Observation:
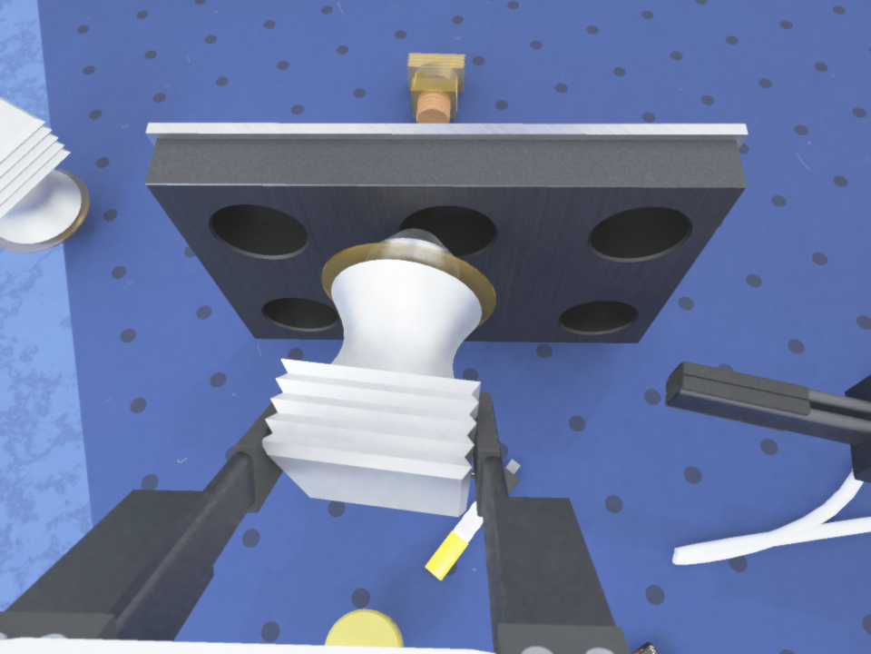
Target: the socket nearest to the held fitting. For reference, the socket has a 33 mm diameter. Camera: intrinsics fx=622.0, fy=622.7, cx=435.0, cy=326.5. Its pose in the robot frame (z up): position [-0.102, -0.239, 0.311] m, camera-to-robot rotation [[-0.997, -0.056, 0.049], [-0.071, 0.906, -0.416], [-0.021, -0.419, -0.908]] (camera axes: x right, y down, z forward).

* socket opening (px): (447, 235)
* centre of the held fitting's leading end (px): (417, 241)
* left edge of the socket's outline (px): (401, 233)
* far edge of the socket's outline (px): (446, 259)
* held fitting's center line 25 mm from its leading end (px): (406, 305)
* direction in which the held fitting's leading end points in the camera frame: [0.13, -0.89, 0.44]
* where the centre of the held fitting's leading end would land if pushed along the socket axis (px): (418, 229)
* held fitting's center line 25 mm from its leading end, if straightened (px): (415, 306)
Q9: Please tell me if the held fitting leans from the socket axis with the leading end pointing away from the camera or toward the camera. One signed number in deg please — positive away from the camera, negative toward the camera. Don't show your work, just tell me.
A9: 1.5
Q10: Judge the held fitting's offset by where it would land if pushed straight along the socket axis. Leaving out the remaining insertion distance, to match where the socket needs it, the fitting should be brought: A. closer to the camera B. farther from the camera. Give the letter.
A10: B
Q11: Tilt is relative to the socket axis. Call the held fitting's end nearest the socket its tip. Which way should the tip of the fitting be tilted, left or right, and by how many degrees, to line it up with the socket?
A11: Left, 6.2 degrees
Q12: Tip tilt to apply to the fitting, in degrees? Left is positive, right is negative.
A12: +6.2°
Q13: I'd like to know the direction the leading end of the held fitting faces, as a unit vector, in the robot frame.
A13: [-0.06, -1.00, -0.03]
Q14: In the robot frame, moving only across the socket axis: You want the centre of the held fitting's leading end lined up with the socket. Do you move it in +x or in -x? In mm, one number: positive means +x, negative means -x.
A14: -10.3
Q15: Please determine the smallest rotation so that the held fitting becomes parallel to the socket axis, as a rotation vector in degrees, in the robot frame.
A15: [-2, 0, 6]
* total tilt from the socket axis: 6.4 deg
